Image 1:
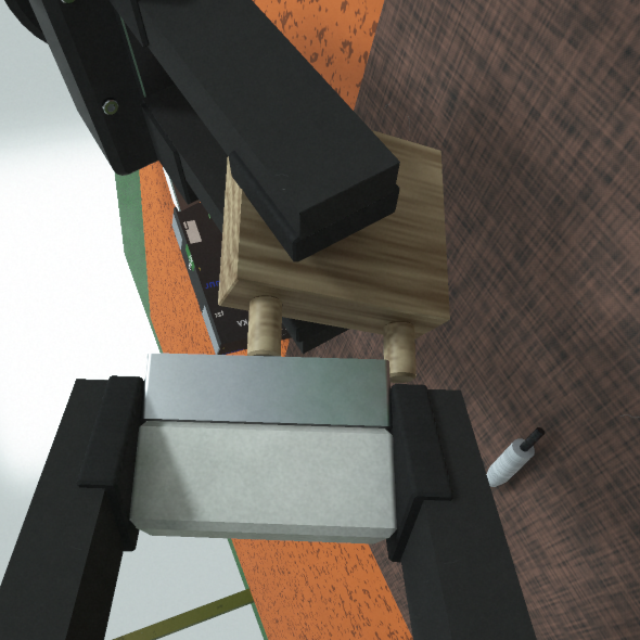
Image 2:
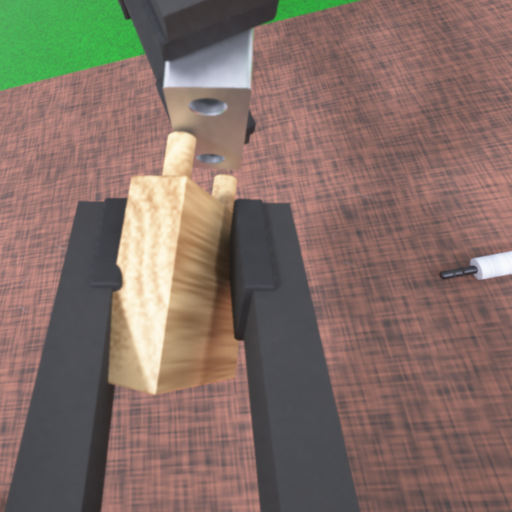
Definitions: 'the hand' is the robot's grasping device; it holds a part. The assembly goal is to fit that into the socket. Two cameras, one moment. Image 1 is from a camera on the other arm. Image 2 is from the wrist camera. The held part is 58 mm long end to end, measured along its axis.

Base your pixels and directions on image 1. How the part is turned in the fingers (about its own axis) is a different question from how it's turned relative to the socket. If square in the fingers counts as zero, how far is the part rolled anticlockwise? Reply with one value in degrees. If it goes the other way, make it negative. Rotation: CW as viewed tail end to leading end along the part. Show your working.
Across its leading end, its midline runs from (248, 356) to (413, 381)
Square in the fingers, that would run from (244, 368) to (428, 370)
So it's rolled about 25° anticlockwise
So: 25
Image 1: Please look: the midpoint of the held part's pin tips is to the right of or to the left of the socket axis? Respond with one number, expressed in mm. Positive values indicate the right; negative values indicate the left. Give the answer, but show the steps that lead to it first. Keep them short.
Leading end at (334, 369), socket at (266, 371)
Gap along the axis ≈ 0.6 mm
Pushed straight in, it lands at (334, 371)
Its miss has a component of 67.7 px to the right
Scale that way ≈ 4.69 px/mm
Offset = 67.7 / 4.69 = 14.4 mm
So: 14.4
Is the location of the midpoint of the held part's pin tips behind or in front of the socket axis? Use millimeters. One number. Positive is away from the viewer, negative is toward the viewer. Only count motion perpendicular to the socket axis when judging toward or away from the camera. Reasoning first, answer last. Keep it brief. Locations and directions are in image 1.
Image 1: leading end at (334, 369), socket at (266, 371)
Image 2: leading end at (206, 158), socket at (209, 136)
Let g be the gap along the axis, d the offset away from image 1's camera, and s the offset to the right in image 1
s ≈ 14.4 mm
In image 1 it looks 0.9 mm out along the axis: 0.93 g - 0.36 d + 0.02 s = 0.9
In image 2 it looks -0.4 mm across the axis (right is positive): 1.0 d - 0.02 s = -0.4
Solving: g = 0.6 mm, d = -0.1 mm
So: -0.1
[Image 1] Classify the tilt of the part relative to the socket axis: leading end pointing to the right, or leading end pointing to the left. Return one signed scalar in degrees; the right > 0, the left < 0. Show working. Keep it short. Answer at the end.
Leading end at (334, 369)
20 mm back along its center line: (335, 283)
If it were straight, that would be at (333, 286)
The difference has a component of 1.1 px to the right
At about 4.51 px/mm, that's 1.1 / 4.51 = 0.2 mm
Its tail end leans asin(0.2 / 20) = 1° that way, so its leading end points to the left
So: -1
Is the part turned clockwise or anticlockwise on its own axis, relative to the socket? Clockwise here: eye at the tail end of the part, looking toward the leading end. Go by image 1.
anticlockwise
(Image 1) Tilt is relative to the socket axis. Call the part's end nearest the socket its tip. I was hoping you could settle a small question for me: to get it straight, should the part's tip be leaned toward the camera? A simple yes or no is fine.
Yes
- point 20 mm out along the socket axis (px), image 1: (269, 289)
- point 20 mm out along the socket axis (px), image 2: (204, 216)
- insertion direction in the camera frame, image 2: [0.09, -0.97, 0.24]
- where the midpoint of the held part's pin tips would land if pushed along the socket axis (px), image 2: (206, 156)
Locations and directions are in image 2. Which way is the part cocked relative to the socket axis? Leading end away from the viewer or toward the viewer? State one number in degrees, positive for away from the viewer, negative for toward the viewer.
-1
